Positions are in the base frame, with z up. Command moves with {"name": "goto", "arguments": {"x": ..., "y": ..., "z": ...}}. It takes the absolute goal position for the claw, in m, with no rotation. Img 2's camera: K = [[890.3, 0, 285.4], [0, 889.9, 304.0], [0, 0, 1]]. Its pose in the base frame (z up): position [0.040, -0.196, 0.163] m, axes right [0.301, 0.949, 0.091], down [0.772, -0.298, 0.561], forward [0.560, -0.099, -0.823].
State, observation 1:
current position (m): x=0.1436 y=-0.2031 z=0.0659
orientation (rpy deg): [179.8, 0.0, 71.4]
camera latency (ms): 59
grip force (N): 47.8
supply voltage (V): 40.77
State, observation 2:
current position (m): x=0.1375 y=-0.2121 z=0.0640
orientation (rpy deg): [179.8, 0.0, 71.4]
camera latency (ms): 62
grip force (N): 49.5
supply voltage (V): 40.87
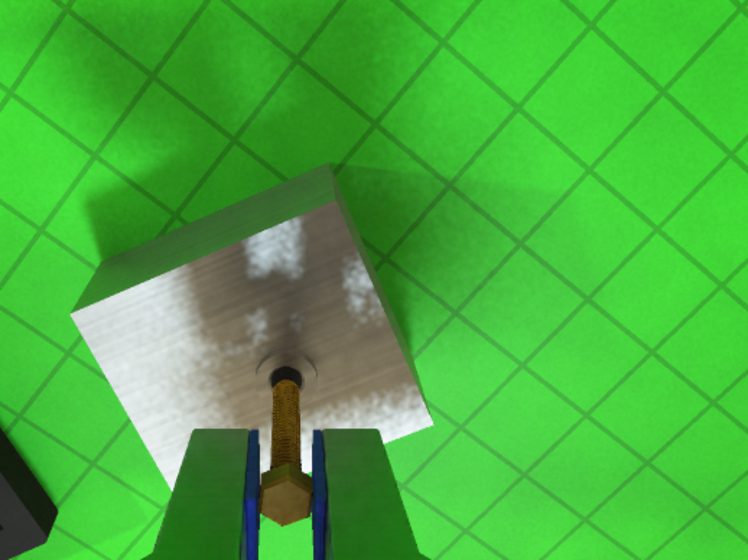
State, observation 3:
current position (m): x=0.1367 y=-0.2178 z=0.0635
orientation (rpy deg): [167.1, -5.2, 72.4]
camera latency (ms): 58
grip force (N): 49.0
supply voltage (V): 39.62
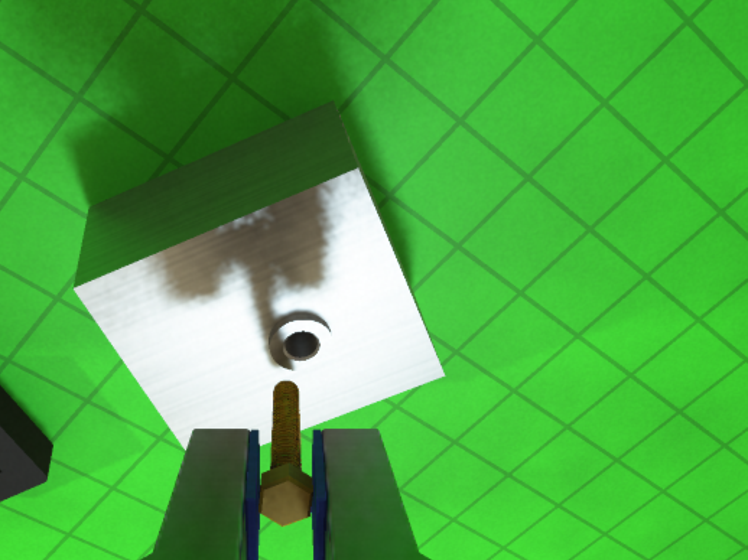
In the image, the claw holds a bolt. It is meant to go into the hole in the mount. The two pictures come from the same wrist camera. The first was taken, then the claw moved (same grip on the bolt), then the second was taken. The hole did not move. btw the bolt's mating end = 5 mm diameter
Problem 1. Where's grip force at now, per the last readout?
49.0 N
